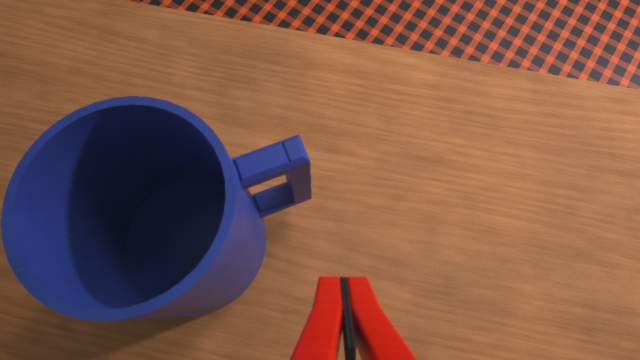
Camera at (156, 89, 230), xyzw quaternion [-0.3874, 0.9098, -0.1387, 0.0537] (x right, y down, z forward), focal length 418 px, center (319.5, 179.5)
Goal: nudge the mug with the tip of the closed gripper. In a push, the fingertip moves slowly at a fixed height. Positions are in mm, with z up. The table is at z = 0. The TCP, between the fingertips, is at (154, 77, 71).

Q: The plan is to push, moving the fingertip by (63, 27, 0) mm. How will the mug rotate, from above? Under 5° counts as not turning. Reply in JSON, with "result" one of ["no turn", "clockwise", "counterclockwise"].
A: {"result": "no turn"}

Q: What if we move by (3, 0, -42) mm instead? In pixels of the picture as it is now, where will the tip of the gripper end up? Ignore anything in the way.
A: (333, 287)

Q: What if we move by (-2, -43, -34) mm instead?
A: (406, 228)

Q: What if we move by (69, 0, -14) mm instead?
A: (228, 171)

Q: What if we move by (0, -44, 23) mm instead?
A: (439, 192)
